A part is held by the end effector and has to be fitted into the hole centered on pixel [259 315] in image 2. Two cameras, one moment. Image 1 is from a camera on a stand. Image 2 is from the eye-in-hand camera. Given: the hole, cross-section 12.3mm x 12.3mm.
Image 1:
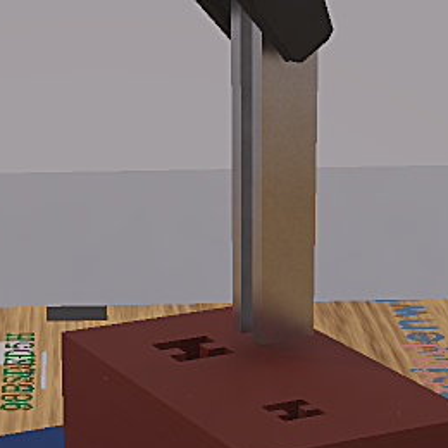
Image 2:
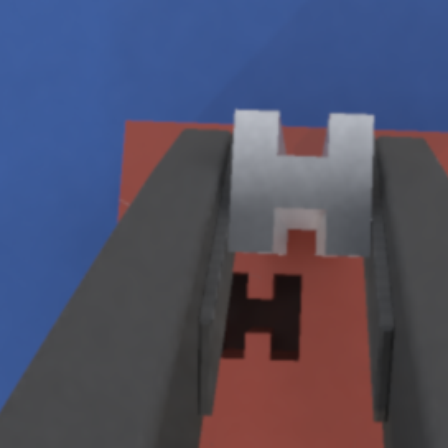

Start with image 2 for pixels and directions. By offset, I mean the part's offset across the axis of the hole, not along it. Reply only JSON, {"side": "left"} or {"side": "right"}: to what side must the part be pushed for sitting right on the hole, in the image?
{"side": "left"}
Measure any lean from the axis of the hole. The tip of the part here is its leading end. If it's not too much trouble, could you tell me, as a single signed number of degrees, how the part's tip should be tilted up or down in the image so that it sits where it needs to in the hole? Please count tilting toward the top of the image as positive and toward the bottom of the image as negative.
-2°
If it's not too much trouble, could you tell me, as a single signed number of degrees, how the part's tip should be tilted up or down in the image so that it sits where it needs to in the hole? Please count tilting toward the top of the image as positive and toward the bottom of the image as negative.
-2°
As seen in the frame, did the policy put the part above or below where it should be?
Above
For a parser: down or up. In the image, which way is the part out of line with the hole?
up
